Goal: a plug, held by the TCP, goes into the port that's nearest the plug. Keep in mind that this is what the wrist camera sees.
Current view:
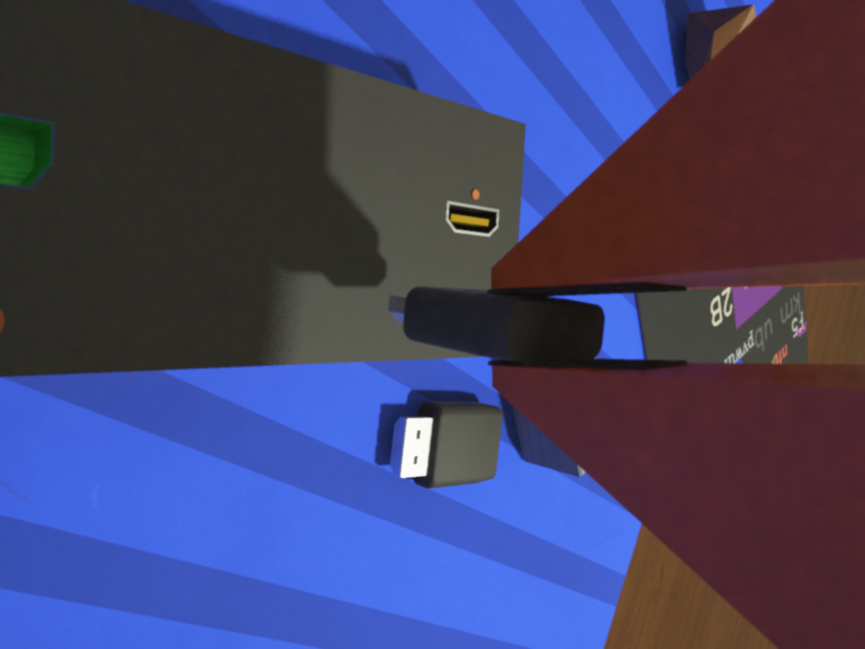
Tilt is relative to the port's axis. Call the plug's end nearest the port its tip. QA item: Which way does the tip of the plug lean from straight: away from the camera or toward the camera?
The tip leans 5° away from the camera.

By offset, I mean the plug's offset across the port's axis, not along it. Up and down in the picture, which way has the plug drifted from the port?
Down

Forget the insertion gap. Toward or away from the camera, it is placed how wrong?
Too much toward the camera

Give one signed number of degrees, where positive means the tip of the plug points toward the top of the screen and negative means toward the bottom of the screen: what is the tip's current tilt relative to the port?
2

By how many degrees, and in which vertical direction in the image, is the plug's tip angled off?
2° up
